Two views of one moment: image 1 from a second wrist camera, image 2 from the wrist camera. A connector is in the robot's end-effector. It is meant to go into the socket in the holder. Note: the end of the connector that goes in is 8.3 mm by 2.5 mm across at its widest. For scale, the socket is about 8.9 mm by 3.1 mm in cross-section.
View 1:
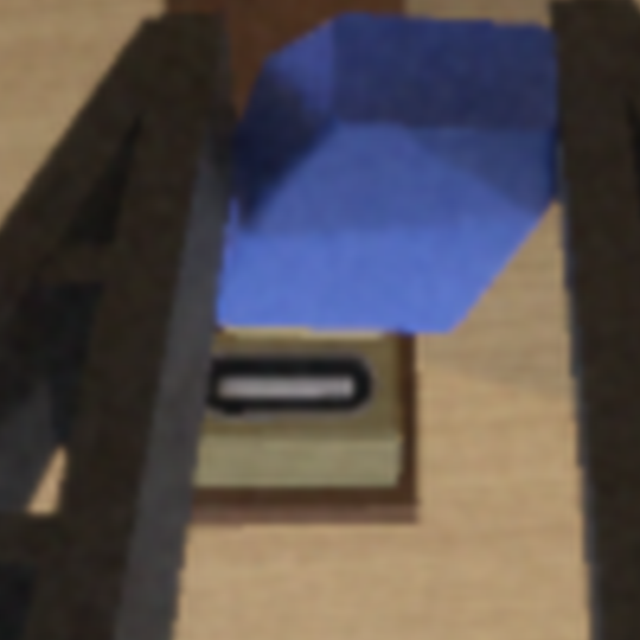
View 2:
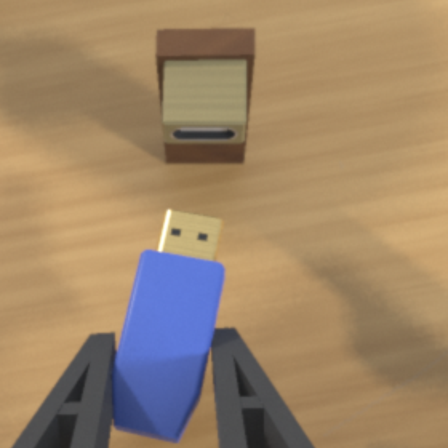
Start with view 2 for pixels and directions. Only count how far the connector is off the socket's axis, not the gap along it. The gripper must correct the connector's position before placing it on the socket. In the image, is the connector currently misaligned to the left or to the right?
To the left

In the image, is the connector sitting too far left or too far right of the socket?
Left

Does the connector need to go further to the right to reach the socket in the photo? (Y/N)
Y

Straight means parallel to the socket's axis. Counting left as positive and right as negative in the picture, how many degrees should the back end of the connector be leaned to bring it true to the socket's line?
-10°
